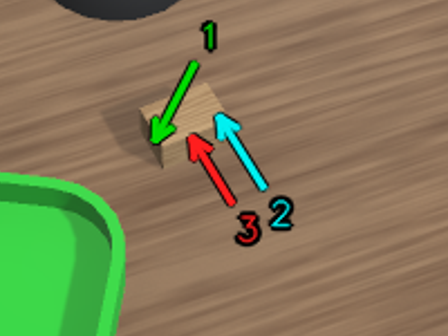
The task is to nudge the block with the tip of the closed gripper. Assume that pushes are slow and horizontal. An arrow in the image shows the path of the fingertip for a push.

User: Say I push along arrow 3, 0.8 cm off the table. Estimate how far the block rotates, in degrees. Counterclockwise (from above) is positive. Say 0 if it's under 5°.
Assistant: 0
